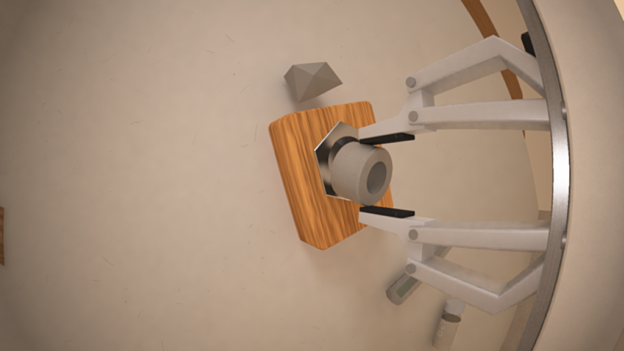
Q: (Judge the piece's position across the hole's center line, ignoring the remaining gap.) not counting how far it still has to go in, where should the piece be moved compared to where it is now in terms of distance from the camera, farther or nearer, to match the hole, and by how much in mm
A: farther, 7 mm
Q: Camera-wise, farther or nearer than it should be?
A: Nearer
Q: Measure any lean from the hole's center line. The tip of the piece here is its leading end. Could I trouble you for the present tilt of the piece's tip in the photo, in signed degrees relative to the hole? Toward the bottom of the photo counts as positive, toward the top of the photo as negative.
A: -15.2°
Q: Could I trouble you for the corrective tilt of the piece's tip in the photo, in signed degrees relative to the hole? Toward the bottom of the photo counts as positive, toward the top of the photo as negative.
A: +15.2°
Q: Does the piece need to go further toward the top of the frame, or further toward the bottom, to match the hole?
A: Further toward the top
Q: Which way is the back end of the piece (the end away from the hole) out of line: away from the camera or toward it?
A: Away from the camera
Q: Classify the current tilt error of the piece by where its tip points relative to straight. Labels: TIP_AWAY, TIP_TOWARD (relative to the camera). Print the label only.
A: TIP_TOWARD
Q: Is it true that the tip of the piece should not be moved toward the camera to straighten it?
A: Yes
